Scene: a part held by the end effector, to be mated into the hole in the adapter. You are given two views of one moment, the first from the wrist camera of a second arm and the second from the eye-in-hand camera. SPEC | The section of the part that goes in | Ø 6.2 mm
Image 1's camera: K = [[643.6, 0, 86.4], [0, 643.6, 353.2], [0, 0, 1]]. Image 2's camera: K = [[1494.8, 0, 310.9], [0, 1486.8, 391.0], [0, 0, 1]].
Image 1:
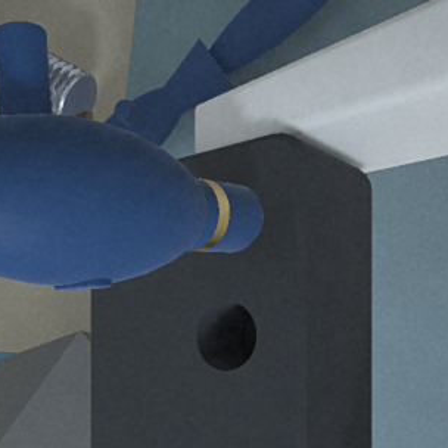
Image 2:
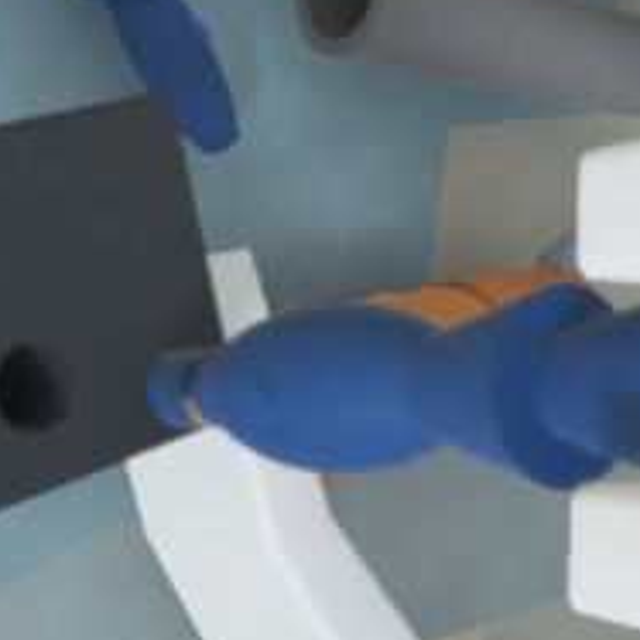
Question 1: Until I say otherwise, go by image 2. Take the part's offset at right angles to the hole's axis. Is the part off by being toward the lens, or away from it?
Away from the lens, 11.3 mm.
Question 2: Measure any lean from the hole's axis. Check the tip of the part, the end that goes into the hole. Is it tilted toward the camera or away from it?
Away from it
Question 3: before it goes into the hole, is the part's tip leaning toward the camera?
no
